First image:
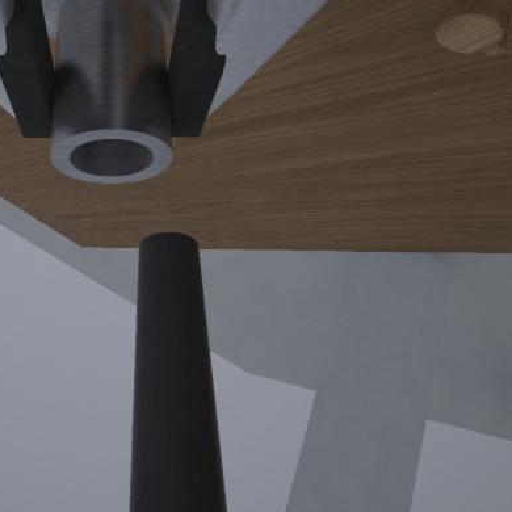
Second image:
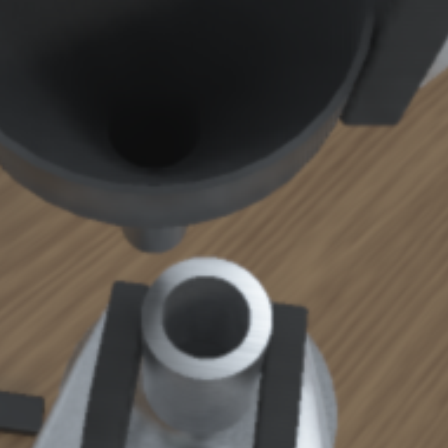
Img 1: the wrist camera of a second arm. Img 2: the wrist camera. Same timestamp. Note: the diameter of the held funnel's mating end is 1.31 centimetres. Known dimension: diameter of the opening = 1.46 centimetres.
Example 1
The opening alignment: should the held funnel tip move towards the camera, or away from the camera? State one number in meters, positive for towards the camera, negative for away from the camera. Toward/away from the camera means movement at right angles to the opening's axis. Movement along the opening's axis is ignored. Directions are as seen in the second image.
+0.0103
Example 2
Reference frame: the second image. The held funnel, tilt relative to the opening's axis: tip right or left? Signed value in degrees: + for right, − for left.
-0.7
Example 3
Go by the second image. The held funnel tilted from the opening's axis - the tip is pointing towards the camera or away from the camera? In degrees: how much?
Away, 11.2°
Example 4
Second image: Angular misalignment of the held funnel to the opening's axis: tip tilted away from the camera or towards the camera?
Away
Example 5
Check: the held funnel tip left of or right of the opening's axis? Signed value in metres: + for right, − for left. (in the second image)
-0.0089
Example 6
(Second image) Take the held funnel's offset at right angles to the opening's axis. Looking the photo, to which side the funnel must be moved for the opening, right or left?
Right
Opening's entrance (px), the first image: (111, 158)
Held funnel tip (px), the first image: (168, 247)
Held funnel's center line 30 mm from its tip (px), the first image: (175, 434)
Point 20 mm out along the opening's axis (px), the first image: (112, 273)
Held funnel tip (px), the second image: (154, 221)
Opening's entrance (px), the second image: (206, 316)
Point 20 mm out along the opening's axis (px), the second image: (211, 263)
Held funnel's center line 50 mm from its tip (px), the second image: (153, 94)
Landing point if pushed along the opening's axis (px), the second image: (154, 257)
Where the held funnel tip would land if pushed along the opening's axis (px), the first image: (165, 180)
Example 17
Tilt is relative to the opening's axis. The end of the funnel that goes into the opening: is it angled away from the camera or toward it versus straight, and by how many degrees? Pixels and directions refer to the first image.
Away from the camera, 11.1°
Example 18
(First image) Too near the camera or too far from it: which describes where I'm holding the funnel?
Too far from it.
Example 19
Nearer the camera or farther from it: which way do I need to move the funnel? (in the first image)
Nearer the camera.
